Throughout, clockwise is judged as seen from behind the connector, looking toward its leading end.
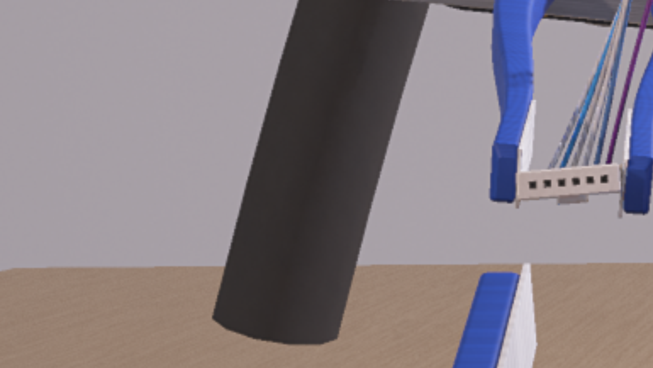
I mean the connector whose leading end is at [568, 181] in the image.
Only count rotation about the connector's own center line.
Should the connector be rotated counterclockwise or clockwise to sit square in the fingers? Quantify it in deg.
Counterclockwise, 10 degrees
